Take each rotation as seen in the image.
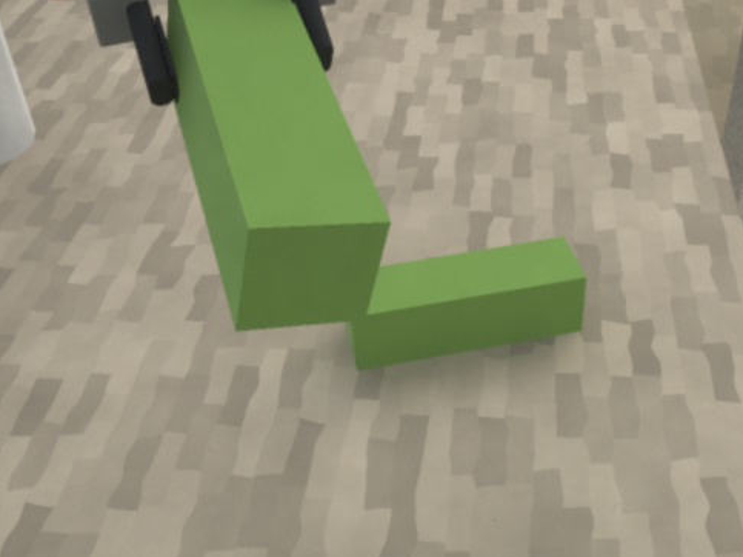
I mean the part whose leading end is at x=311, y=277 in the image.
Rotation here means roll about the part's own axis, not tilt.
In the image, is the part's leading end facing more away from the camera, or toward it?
Toward
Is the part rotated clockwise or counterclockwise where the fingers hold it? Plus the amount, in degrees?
13° clockwise
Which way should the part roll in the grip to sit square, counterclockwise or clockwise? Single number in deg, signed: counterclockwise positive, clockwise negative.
13
